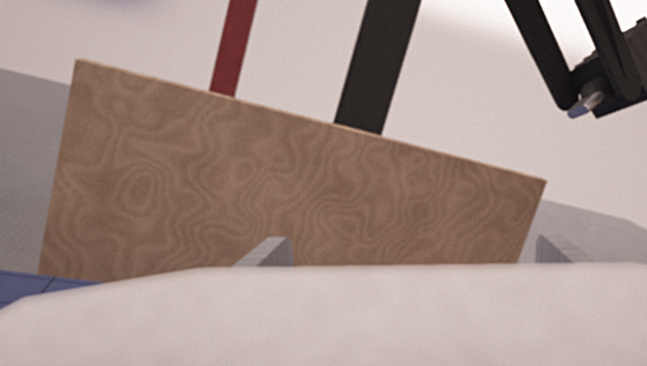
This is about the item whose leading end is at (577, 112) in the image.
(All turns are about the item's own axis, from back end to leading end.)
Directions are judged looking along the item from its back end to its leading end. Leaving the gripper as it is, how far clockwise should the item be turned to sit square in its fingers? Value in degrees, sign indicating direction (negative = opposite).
-11.2
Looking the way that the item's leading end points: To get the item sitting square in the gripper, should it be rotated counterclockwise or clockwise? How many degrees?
11.2 degrees counterclockwise
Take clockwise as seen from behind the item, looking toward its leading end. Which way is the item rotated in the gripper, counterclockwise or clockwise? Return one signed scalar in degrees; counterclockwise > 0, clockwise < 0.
-11.2
